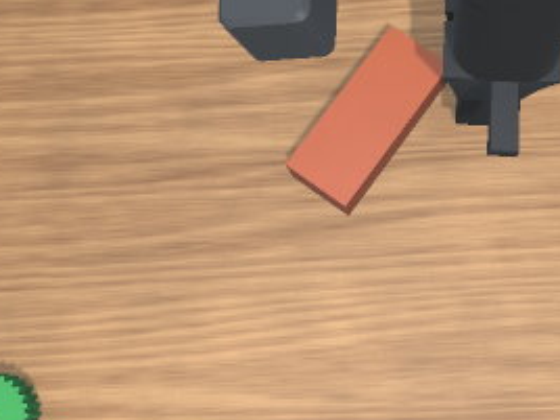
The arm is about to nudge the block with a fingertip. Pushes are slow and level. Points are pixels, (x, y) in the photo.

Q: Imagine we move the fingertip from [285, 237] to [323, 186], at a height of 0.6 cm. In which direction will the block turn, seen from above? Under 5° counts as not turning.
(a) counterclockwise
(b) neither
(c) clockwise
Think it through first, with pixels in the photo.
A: In the photo, it goes mostly up.
The center of mass is at [370, 121].
The push's line passes through the center of mass.
Pushing up, through the center of mass, slides it with almost no turn.
Answer: b
